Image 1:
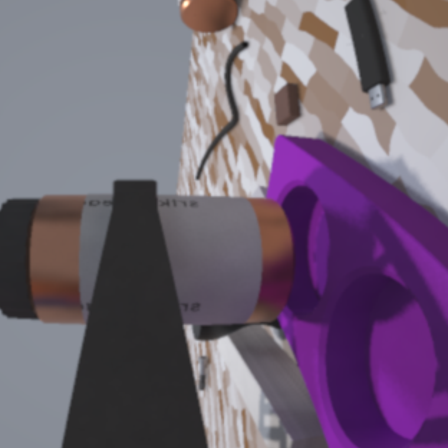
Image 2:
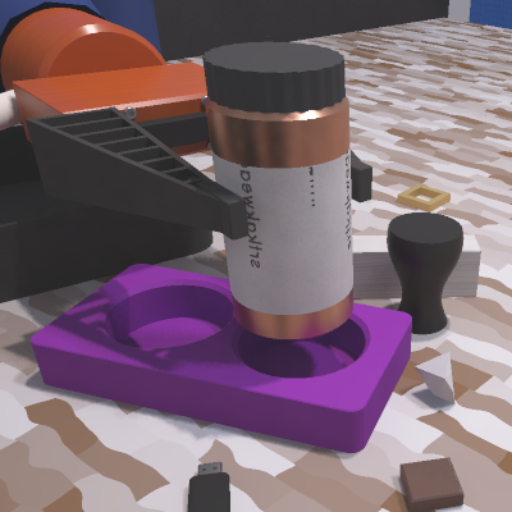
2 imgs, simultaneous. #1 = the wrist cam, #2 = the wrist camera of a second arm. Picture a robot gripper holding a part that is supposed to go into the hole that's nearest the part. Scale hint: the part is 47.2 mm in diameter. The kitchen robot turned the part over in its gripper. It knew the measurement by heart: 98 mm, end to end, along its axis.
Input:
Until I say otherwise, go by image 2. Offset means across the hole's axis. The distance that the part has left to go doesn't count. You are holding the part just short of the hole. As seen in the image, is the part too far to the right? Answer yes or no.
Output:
No
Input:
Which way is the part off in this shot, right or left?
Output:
It's off to the left.
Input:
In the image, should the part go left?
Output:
No
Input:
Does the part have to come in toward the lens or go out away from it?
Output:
in
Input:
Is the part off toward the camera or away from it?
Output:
away
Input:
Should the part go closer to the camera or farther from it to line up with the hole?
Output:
Closer
